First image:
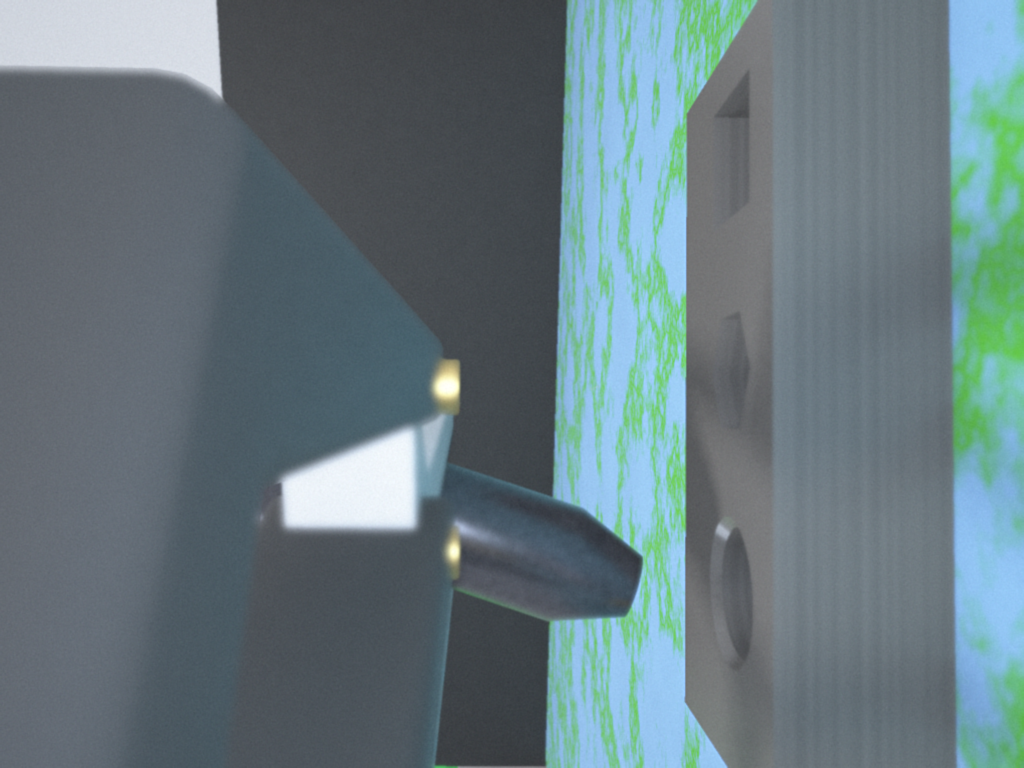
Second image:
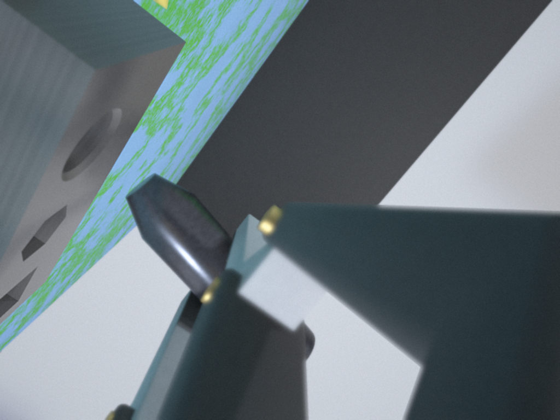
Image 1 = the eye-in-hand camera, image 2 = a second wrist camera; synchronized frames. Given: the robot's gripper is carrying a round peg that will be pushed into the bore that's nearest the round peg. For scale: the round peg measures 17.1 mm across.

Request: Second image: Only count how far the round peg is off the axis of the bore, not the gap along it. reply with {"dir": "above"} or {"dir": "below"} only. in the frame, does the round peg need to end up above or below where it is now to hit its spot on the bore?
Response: {"dir": "above"}

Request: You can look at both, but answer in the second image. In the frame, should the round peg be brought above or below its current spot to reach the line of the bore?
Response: Above

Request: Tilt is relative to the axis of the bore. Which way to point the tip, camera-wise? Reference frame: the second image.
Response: Away from the camera.

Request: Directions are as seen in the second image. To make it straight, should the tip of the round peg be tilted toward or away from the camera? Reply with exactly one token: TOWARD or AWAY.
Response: AWAY

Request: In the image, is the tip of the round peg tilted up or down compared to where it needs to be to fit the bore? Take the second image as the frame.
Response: up

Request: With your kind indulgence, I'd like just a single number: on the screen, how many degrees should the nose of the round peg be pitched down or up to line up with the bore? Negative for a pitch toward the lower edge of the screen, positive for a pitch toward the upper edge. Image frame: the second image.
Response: -13°
